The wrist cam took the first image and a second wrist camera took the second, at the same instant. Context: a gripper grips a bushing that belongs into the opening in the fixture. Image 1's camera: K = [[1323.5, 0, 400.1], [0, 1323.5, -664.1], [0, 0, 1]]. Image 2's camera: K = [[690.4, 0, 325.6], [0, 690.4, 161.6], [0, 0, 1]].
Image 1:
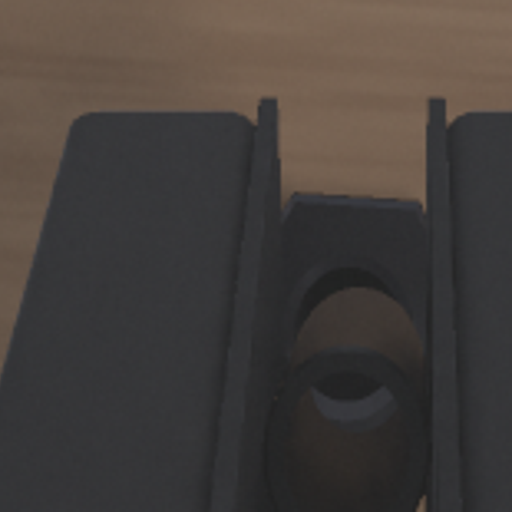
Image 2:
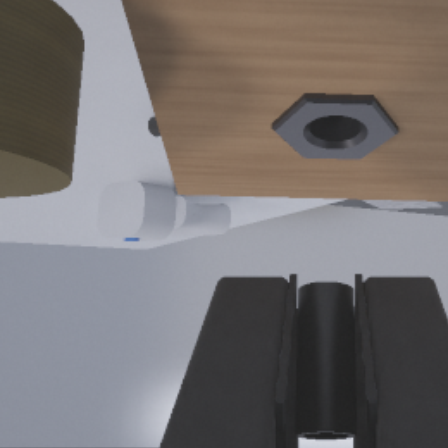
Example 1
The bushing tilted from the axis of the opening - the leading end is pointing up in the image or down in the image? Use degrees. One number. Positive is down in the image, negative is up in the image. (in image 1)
0.0

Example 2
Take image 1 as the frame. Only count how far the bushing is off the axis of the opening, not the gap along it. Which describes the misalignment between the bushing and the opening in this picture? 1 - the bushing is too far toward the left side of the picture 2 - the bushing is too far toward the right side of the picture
2

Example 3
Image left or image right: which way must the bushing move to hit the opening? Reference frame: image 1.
Image left

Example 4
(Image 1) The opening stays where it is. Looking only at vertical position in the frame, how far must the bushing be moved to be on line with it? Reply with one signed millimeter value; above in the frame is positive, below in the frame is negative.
-1.6 mm

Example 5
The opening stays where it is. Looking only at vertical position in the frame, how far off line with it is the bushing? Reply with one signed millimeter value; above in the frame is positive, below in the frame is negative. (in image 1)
+1.6 mm

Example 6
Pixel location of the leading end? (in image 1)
(358, 368)

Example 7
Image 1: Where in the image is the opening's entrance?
(347, 335)

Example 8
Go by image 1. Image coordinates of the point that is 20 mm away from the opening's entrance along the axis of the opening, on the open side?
(333, 406)

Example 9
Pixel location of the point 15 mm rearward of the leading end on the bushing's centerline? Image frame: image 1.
(347, 443)

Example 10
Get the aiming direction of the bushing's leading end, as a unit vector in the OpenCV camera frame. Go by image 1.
[0.00, 0.48, 0.88]

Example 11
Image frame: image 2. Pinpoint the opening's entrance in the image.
(335, 133)

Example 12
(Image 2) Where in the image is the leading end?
(326, 290)

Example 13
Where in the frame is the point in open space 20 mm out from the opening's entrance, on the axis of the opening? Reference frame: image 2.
(336, 279)

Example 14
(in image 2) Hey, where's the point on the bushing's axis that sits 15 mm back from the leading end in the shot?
(326, 425)

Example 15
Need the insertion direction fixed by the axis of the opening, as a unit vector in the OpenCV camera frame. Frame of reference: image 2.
[0.00, -0.87, 0.49]

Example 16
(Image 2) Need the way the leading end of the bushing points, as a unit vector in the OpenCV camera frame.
[0.00, -0.87, 0.49]

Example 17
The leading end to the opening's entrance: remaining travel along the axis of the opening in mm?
20.9 mm

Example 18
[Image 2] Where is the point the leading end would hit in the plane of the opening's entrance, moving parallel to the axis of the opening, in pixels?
(326, 139)

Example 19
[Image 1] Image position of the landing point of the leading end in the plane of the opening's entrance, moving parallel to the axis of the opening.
(367, 303)
